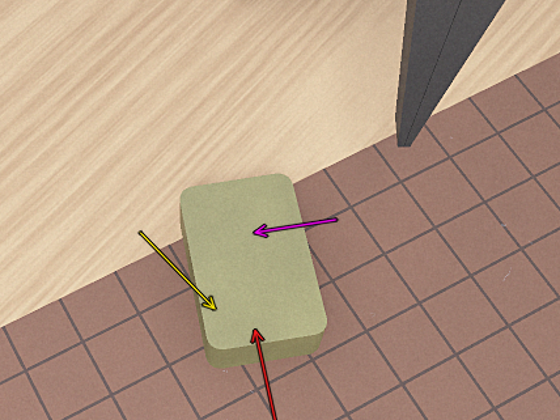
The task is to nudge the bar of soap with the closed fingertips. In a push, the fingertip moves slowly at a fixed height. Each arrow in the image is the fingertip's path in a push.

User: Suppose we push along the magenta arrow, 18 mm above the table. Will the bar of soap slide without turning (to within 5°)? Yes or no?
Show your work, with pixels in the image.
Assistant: The push goes from [336, 219] to [255, 232].
In the image, it goes mostly left.
The center of mass is at [249, 269]. Projected to the push's height, it's at [250, 264].
The push's line passes above the center of mass.
Pushing left, above the center of mass, turns it counterclockwise.
Answer: No
